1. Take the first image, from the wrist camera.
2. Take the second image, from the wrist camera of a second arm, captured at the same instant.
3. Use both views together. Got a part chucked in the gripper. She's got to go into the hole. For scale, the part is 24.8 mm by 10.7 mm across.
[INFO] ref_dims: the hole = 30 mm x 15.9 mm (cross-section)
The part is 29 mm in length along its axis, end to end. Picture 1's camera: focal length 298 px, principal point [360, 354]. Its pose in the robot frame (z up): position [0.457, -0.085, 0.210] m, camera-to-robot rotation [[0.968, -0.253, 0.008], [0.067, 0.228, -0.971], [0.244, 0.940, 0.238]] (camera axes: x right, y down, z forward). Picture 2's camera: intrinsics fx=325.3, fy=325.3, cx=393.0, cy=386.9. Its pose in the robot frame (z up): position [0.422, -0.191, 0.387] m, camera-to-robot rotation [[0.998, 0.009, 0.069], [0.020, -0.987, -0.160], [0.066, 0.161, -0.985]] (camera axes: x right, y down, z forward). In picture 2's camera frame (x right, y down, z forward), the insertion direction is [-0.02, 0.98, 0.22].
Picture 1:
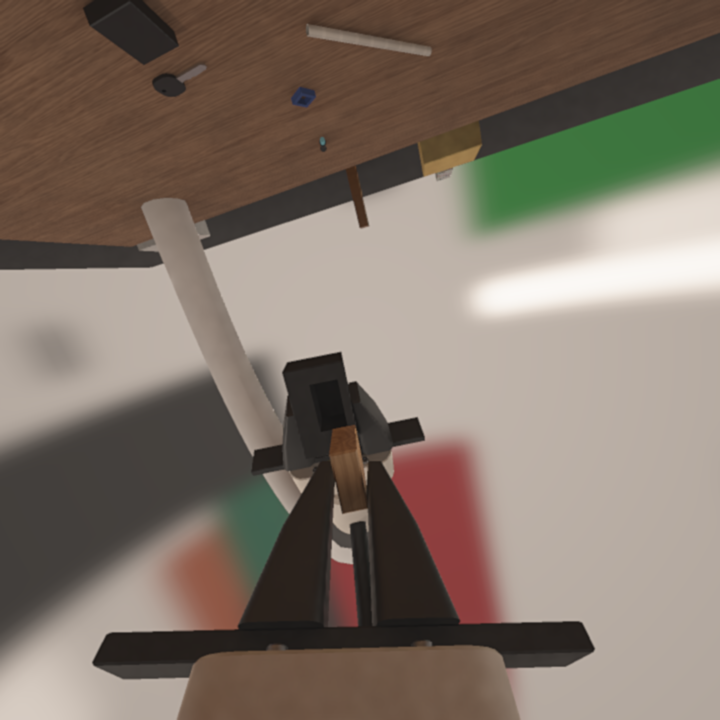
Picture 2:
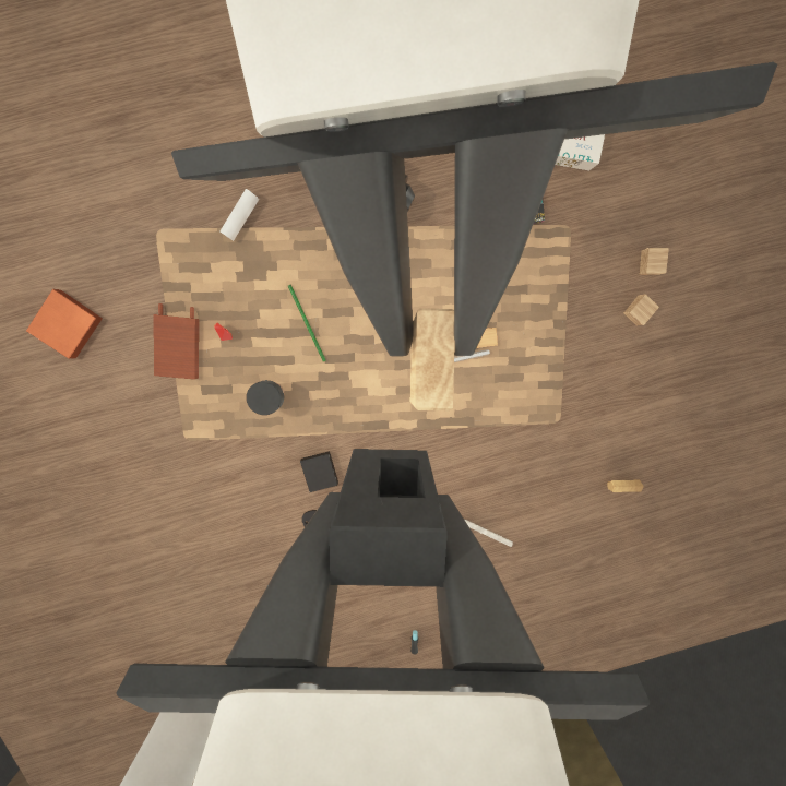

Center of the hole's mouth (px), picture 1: [328, 406]
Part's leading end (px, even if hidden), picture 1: [348, 451]
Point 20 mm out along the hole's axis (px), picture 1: [328, 424]
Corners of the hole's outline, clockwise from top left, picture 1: [308, 384], [337, 379], [347, 426], [320, 432]
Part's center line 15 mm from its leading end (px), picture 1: [349, 465]
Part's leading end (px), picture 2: [428, 407]
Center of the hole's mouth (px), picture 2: [400, 475]
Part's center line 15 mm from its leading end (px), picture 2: [430, 360]
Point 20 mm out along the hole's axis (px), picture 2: [401, 424]
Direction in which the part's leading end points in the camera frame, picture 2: [-0.02, 1.00, 0.02]
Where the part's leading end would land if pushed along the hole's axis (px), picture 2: [424, 491]
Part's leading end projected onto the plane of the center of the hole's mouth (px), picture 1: [346, 420]
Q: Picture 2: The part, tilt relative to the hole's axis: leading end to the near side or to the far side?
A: Near side
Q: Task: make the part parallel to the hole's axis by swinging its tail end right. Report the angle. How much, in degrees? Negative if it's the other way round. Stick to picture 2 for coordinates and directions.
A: 1
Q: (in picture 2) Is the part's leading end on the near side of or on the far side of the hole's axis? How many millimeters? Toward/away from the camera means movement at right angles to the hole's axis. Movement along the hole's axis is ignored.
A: 10.2 mm to the near side
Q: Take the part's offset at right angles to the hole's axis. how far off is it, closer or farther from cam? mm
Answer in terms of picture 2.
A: closer, 10.2 mm
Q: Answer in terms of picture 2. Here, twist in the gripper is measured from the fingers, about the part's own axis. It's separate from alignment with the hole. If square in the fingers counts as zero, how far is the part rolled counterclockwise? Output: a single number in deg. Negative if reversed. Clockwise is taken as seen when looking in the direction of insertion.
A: 11
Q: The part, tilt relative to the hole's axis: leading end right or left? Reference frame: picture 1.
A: Right
